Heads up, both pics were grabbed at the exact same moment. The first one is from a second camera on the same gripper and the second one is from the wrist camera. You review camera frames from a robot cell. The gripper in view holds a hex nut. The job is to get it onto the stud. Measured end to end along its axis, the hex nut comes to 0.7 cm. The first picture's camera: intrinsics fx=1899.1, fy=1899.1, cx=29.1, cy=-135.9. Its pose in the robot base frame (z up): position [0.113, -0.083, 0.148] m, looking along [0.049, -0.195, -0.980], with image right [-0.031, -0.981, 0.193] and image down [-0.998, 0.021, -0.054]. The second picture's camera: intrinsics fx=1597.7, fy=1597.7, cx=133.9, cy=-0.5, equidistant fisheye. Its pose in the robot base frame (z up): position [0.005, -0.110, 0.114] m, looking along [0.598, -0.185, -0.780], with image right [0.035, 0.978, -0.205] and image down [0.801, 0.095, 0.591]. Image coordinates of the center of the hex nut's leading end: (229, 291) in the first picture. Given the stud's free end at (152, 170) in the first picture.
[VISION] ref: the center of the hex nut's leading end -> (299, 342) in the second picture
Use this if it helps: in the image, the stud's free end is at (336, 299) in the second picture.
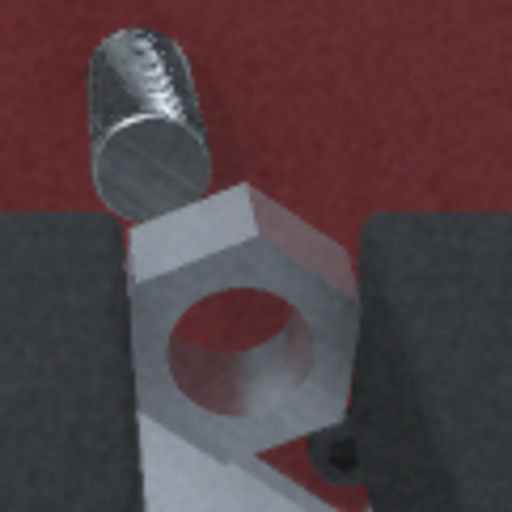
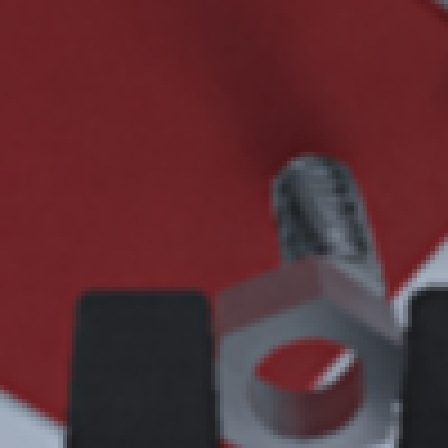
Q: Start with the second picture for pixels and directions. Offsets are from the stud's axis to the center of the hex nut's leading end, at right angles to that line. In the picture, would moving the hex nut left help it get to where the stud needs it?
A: No
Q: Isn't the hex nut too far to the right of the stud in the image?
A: No
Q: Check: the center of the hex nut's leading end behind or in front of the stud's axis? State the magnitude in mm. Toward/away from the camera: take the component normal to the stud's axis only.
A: 4 mm in front
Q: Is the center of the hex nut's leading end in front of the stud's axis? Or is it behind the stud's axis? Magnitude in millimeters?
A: 4 mm in front
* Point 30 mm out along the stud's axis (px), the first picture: (186, 403)
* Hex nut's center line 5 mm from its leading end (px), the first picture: (237, 335)
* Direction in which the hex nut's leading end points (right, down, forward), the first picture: [0.01, -0.29, 0.96]
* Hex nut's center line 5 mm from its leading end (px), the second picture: (305, 377)
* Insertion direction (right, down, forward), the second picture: [0.01, -0.35, 0.94]
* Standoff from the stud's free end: 11 mm
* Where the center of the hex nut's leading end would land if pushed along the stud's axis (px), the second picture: (287, 265)
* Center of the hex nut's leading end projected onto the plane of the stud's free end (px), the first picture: (212, 215)
